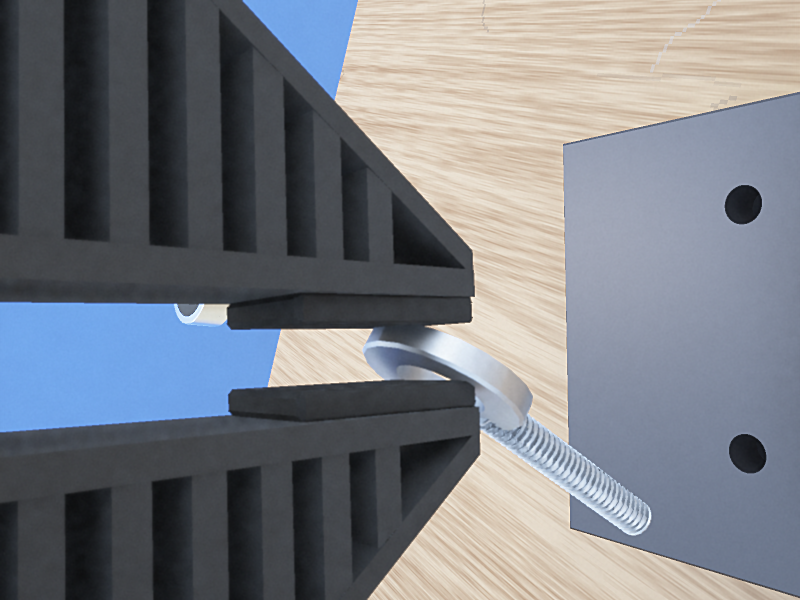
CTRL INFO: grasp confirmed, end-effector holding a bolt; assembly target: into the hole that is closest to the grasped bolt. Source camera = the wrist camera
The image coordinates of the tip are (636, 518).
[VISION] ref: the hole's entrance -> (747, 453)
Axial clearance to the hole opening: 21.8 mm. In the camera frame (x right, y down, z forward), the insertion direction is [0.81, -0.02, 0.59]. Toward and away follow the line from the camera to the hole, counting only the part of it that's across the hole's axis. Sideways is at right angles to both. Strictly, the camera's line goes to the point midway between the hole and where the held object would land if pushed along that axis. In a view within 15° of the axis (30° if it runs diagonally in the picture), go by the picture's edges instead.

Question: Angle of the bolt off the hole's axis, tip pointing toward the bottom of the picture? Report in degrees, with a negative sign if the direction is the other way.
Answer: 33
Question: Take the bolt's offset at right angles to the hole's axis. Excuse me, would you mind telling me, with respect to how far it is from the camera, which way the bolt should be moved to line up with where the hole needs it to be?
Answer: Nearer the camera
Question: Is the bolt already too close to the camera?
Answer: No
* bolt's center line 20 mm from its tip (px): (518, 431)
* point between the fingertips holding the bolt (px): (432, 352)
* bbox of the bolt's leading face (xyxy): [621, 502, 652, 536]
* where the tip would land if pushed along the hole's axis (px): (745, 485)
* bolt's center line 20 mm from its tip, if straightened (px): (502, 559)
